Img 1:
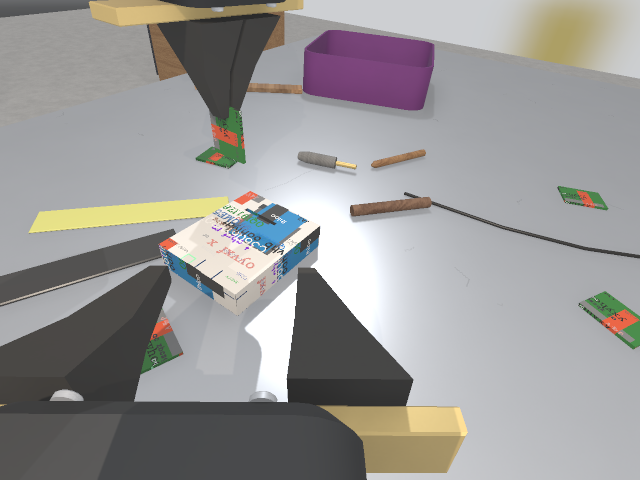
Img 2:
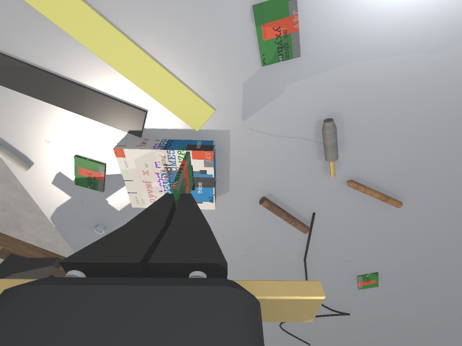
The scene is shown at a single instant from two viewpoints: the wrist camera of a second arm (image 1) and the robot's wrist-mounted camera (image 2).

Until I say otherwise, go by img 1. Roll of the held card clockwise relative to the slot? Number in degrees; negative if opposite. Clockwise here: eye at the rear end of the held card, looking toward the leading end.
0
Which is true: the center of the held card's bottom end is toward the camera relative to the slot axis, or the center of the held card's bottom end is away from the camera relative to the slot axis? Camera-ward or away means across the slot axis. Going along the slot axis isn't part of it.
Away
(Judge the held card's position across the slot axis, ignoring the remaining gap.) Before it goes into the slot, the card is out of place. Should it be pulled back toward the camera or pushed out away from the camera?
Pulled back
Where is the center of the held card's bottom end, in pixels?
(230, 157)
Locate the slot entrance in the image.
(260, 216)
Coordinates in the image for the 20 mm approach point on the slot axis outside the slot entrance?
(259, 188)
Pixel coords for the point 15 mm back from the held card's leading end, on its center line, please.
(227, 134)
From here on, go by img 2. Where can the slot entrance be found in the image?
(192, 178)
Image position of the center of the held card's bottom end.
(190, 168)
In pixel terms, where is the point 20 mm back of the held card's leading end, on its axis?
(182, 189)
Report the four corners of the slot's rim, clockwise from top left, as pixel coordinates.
(189, 165), (192, 165), (195, 190), (191, 190)
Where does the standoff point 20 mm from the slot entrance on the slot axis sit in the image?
(187, 194)
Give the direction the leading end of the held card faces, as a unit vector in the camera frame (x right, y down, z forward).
[0.05, -0.59, 0.81]
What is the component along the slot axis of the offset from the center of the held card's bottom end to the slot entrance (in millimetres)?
28
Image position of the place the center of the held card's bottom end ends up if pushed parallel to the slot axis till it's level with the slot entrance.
(196, 146)
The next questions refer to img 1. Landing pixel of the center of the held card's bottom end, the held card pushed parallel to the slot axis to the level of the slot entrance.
(233, 196)
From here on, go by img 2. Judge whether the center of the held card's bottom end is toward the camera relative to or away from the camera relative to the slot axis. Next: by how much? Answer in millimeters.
29 mm toward
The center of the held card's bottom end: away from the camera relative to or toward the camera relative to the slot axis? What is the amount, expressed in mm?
29 mm toward
